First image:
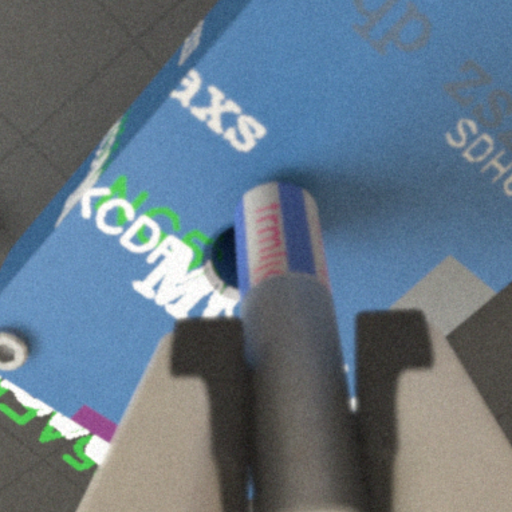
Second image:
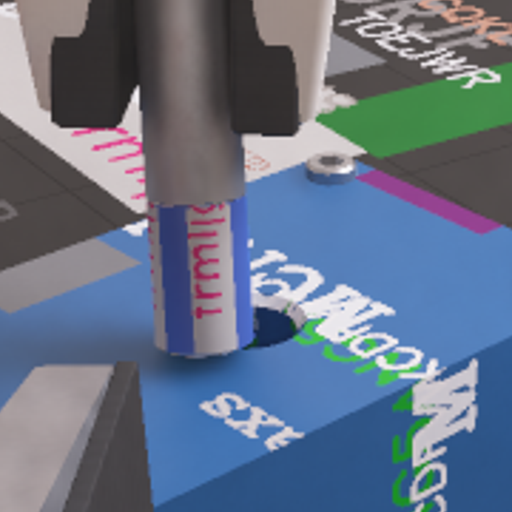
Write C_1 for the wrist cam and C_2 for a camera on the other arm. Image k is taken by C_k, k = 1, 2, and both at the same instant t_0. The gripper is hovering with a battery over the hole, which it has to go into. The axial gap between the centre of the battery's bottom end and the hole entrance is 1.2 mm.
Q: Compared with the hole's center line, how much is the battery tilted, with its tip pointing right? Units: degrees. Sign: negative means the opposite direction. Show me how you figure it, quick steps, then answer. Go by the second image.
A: Tip at [205, 344]
30 mm back along its center line: [188, 65]
If it were straight, that would be at [193, 82]
The difference has a component of 5.3 px left
At about 9.92 px/mm, that's 5.3 / 9.92 = 0.5 mm
Its rear end leans asin(0.5 / 30) = 1° that way, so its tip points right
So: 1
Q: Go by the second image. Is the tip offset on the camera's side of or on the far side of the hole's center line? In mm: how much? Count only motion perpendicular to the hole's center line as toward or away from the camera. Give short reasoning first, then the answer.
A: The second image: tip at [205, 344], hole at [247, 320]
The first image: tip at [275, 212], hole at [250, 262]
Let g be the gap along the axis, d the offset away from the second image's camera, and s the offset to the right in the second image
s ≈ -4.7 mm
In the second image it looks -2.4 mm out along the axis: 0.88 g + 0.47 d + 0.01 s = -2.4
In the first image it looks -6.3 mm out along the axis: 0.51 g + 0.84 d + 0.17 s = -6.3
Solving: g = 1.2 mm, d = -7.3 mm
So: 7.3 mm to the camera's side
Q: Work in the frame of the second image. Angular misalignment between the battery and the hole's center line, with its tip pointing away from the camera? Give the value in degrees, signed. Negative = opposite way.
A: -13
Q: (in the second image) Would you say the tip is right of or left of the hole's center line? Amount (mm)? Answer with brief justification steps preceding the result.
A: Tip at [205, 344], hole at [247, 320]
Gap along the axis ≈ 1.2 mm
Pushed straight in, it lands at [205, 354]
Its miss has a component of 43.1 px left
Scale that way ≈ 9.23 px/mm
Offset = 43.1 / 9.23 = 4.7 mm
So: 4.7 mm left
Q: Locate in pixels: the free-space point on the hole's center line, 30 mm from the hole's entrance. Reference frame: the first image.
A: [248, 414]
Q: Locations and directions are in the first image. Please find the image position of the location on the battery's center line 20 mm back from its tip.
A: [289, 331]
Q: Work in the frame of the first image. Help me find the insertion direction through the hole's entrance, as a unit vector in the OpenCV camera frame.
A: [0.01, -0.47, 0.88]
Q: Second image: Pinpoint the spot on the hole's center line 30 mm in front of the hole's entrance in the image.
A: [239, 67]
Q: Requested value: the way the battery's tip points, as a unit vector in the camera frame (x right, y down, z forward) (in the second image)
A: [0.02, 0.97, 0.25]
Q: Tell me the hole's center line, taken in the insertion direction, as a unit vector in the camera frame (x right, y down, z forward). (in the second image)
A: [-0.03, 0.89, 0.46]
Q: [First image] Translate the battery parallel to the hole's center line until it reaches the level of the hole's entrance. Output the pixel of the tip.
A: [275, 208]
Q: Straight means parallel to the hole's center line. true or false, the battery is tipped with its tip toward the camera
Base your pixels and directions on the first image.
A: true
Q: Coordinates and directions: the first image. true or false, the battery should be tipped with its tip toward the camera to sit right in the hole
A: false
